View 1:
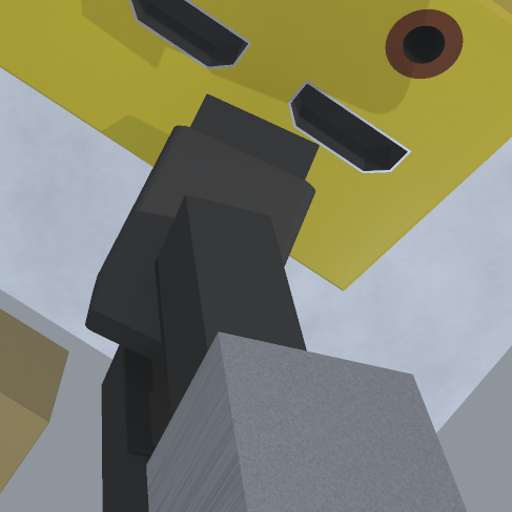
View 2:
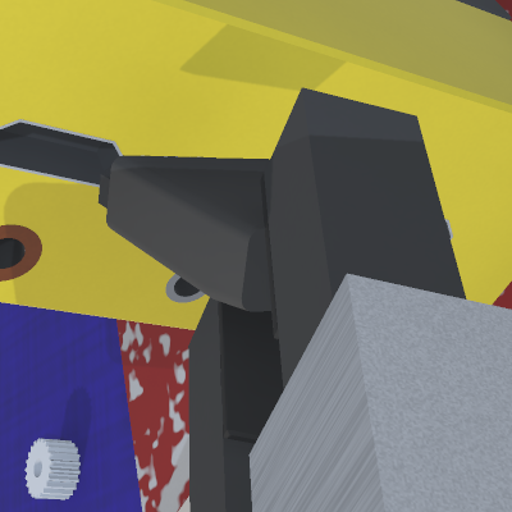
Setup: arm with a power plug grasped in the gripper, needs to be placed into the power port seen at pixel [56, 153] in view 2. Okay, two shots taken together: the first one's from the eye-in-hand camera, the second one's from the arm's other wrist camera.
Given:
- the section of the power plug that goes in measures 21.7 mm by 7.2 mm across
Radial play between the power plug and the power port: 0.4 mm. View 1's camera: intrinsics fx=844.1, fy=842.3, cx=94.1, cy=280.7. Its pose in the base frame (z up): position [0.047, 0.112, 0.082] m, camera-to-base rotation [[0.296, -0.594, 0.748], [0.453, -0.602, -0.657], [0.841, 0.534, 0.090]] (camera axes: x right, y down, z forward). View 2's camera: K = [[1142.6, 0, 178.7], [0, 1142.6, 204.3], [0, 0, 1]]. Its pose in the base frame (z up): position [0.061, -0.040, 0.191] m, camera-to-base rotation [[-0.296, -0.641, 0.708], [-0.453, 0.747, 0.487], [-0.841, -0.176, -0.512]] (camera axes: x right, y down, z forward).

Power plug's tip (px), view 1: (257, 129)
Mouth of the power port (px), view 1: (343, 133)
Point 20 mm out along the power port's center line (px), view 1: (334, 188)
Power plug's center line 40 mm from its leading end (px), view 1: (170, 316)
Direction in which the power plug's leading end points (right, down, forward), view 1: [0.42, -0.82, 0.38]
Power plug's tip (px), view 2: (167, 179)
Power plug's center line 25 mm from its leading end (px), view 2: (246, 221)
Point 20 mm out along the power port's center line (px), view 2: (88, 241)
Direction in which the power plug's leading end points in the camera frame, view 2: [-0.42, -0.24, 0.87]
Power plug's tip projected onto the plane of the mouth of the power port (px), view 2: (152, 147)
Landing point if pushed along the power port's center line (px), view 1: (264, 109)
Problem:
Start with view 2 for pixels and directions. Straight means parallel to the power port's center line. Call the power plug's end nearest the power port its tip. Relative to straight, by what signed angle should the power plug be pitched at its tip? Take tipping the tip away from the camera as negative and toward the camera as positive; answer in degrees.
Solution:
+22°
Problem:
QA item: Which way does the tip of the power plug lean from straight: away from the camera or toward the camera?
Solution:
The tip leans 22° away from the camera.
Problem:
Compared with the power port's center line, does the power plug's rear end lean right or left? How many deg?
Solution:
Right, 15 degrees
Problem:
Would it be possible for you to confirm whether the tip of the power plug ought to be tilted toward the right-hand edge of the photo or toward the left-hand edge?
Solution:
It ought to be tilted toward the right-hand edge.
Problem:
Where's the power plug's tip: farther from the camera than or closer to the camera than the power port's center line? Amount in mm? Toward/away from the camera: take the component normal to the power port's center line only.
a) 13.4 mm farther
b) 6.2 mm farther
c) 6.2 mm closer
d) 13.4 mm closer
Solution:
b
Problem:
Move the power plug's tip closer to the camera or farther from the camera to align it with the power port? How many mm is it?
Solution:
Closer, 6.2 mm
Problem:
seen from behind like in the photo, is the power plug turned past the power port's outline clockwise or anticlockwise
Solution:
anticlockwise
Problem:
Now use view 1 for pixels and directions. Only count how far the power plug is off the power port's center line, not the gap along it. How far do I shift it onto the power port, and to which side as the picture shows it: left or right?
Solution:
15.0 mm to the right
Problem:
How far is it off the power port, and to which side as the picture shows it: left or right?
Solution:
15.0 mm to the left
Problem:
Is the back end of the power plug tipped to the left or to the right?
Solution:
left
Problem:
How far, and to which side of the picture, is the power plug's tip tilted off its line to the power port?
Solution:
8° to the right
